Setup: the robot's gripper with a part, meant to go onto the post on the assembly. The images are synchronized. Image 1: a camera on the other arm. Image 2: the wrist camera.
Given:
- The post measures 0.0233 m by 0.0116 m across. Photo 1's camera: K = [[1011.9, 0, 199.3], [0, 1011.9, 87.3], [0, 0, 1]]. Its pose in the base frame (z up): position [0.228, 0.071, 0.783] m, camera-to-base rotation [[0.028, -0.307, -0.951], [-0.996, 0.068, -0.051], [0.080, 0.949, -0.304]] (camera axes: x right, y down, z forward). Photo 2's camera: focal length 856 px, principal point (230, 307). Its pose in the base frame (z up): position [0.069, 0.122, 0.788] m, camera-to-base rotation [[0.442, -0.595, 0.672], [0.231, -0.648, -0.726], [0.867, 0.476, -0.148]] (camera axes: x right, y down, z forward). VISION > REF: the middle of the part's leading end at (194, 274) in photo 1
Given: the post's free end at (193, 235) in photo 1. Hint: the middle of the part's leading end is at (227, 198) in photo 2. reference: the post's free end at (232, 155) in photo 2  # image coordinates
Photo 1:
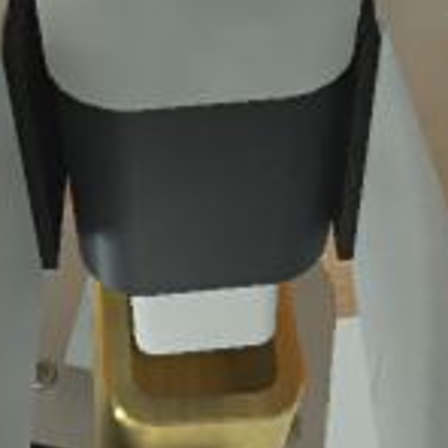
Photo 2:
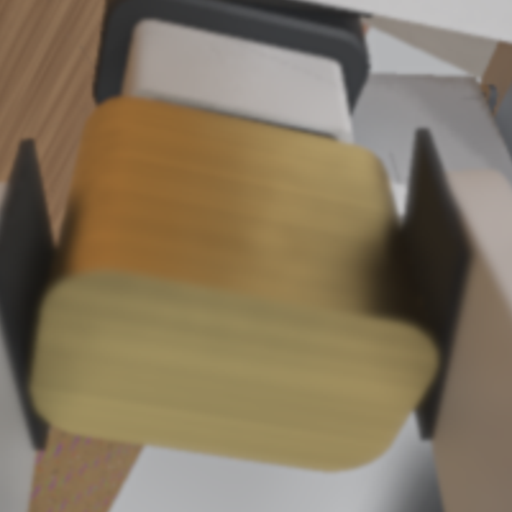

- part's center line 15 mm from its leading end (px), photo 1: (181, 355)
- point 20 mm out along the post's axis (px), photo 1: (196, 355)
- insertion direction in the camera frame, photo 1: [-0.01, -0.72, -0.69]
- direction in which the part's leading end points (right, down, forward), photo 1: [0.10, -0.70, -0.71]
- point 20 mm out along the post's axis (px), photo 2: (238, 299)
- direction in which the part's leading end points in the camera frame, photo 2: [-0.01, -0.67, 0.74]
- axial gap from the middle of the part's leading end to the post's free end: 6.8 mm
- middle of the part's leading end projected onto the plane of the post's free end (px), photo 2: (226, 154)
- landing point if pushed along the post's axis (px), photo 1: (193, 230)
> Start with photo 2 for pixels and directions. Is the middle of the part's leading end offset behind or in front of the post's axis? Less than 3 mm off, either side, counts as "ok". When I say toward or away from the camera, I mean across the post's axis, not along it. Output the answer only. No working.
ok
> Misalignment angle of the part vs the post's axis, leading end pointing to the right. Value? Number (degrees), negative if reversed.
0
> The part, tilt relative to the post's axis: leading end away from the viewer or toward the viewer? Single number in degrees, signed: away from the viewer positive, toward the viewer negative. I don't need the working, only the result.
6
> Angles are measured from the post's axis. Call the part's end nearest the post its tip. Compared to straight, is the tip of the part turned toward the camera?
No
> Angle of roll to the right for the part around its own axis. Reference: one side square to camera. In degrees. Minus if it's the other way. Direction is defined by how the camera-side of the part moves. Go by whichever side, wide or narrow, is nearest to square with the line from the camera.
15
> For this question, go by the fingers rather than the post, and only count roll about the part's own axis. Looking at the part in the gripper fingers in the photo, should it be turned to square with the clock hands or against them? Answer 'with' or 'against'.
against
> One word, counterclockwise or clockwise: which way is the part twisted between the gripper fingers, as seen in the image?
clockwise
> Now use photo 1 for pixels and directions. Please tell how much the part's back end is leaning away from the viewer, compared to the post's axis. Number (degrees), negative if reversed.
2
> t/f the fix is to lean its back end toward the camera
true
